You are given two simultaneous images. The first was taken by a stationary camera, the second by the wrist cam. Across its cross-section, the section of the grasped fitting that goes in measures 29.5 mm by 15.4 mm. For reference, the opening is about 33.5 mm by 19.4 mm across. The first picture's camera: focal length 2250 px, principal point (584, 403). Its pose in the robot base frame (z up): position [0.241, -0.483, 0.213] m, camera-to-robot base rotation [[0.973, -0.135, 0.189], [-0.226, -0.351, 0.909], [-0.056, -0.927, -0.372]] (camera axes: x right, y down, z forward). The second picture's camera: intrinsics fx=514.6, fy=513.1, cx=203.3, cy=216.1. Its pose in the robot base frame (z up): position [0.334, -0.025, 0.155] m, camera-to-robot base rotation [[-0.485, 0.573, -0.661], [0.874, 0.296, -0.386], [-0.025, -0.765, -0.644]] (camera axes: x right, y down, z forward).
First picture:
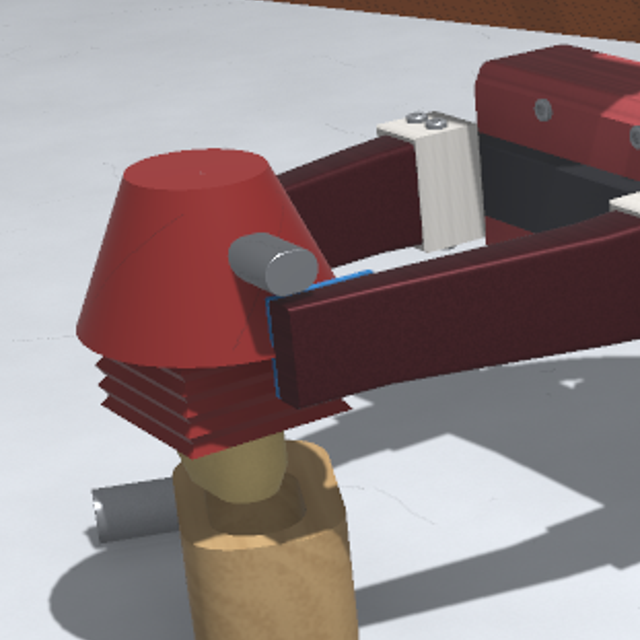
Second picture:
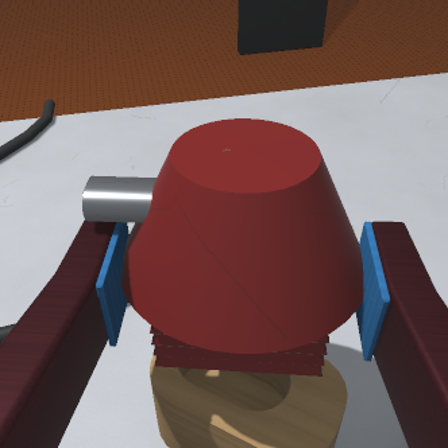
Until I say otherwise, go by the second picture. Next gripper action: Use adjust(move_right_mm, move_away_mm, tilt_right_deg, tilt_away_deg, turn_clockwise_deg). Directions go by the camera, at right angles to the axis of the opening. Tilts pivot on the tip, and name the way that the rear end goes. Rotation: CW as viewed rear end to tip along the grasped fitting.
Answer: adjust(-1.6, -3.0, 0, 0, 24)
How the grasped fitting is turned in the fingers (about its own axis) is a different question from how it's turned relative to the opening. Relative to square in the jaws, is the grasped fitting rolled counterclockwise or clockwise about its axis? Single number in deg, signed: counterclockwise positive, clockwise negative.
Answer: 0
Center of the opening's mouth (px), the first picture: (254, 501)
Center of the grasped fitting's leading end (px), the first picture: (234, 482)
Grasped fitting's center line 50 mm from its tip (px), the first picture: (205, 245)
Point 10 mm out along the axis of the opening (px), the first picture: (248, 456)
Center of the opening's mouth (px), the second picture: (232, 368)
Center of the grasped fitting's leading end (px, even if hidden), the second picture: (238, 349)
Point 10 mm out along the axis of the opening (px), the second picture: (232, 346)
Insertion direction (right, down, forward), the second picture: [0.03, 0.76, 0.64]
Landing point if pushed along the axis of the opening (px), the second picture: (238, 359)
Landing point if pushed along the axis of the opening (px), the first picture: (237, 503)
